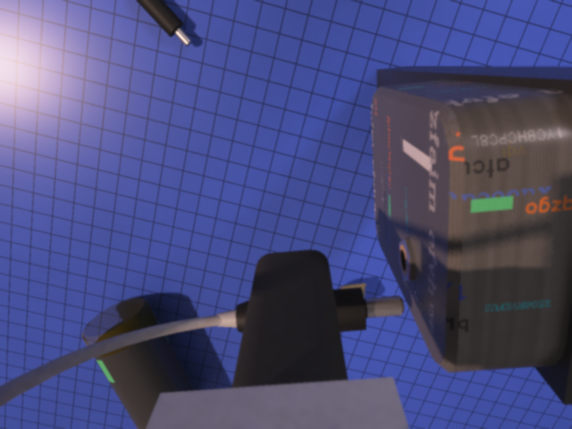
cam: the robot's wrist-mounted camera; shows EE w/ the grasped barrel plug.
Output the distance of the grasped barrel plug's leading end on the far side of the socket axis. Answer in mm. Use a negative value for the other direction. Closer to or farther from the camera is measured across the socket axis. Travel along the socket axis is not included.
3
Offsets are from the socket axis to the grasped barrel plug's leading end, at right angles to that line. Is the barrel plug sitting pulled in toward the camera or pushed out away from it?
Pushed out away from the camera, 3 mm.
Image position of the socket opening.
(403,260)
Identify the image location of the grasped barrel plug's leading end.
(402,305)
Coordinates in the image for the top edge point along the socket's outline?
(402,249)
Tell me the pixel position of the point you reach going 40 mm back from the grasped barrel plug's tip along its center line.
(260,316)
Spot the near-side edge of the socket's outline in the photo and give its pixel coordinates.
(405,259)
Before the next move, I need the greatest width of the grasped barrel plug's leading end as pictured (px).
14 px
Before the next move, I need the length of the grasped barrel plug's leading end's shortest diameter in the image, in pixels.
3 px
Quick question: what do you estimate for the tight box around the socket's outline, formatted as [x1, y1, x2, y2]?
[400, 249, 406, 271]
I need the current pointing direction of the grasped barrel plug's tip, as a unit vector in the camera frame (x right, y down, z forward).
[0.99, -0.09, -0.06]
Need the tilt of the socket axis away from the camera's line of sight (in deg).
78°
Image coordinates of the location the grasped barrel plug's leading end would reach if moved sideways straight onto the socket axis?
(399,260)
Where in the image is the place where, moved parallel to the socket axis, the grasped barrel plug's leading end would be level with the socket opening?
(406,304)
